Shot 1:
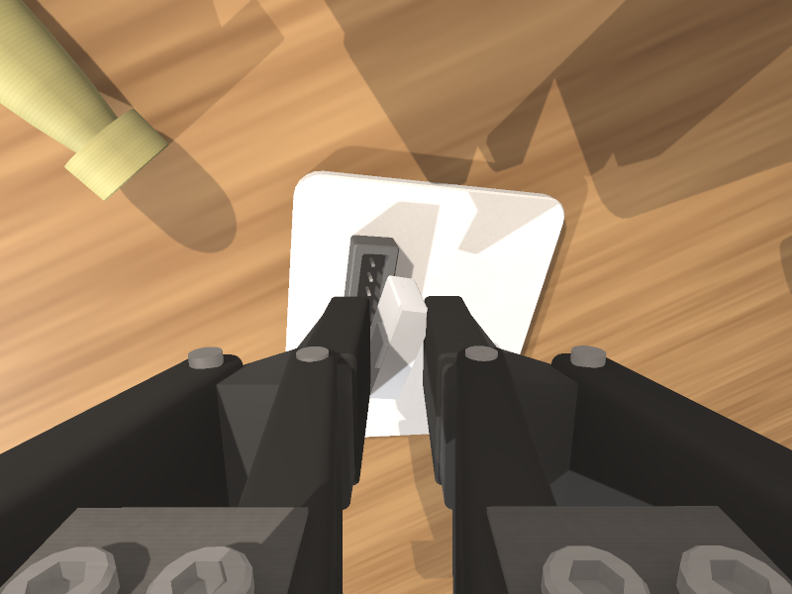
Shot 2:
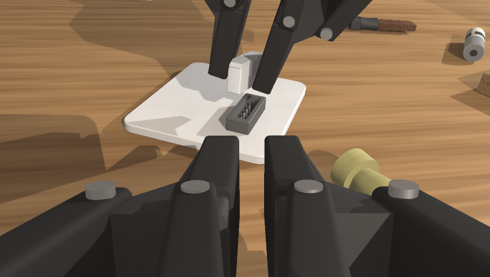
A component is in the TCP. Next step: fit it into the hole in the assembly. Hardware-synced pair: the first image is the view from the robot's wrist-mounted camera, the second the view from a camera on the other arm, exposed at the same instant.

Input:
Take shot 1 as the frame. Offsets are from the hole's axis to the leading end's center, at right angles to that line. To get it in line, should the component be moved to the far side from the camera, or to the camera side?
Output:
To the camera side, 0.9 mm.
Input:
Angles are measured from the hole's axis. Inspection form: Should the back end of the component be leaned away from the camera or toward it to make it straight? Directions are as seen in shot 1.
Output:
The back end should be leaned 7° toward the camera.
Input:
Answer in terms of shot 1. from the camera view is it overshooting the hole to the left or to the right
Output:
to the right
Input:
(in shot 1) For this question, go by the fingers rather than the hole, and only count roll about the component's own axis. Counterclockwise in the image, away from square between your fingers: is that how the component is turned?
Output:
No
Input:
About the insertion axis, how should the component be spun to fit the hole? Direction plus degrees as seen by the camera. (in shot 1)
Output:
CCW 7°
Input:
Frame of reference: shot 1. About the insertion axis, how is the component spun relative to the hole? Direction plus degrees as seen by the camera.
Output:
CW 7°
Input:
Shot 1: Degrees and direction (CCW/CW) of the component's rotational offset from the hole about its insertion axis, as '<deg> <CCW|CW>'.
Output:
7 CW
